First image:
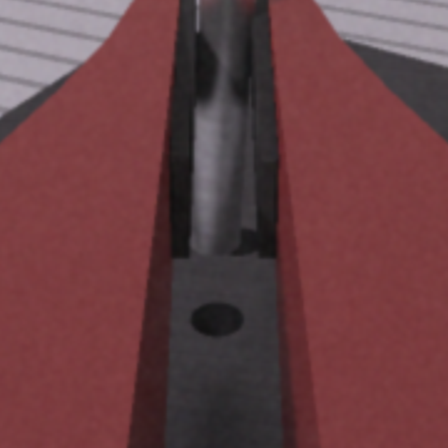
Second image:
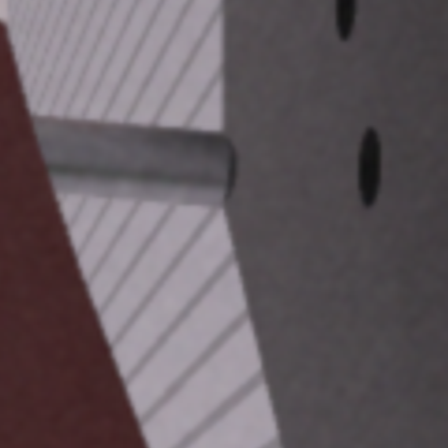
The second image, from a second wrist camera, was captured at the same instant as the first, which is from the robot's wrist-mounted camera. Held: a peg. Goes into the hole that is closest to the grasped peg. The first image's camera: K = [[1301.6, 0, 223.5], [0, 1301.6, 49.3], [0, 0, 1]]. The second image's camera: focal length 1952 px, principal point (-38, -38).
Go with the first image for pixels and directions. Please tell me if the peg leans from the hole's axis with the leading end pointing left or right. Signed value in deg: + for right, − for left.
-3
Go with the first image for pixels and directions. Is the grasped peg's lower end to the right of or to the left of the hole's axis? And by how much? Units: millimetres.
0 mm
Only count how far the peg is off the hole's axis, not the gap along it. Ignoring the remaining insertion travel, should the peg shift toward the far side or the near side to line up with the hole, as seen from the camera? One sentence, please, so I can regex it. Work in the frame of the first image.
It should shift toward the far side.
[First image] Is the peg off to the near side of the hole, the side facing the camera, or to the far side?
near
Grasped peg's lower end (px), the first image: (213, 246)
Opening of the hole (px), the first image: (217, 319)
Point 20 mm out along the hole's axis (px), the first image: (216, 157)
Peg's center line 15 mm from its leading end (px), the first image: (220, 118)
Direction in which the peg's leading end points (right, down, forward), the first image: [-0.05, 0.89, 0.46]
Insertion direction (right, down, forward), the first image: [0.00, 0.89, 0.46]
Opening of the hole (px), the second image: (369, 167)
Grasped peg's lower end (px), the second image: (230, 170)
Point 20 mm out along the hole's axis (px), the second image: (85, 151)
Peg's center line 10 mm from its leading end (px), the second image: (88, 157)
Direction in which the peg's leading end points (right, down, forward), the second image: [0.99, 0.10, 0.11]
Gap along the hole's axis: 10 mm
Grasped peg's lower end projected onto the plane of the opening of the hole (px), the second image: (370, 178)
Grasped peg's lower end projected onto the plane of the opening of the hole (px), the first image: (214, 323)
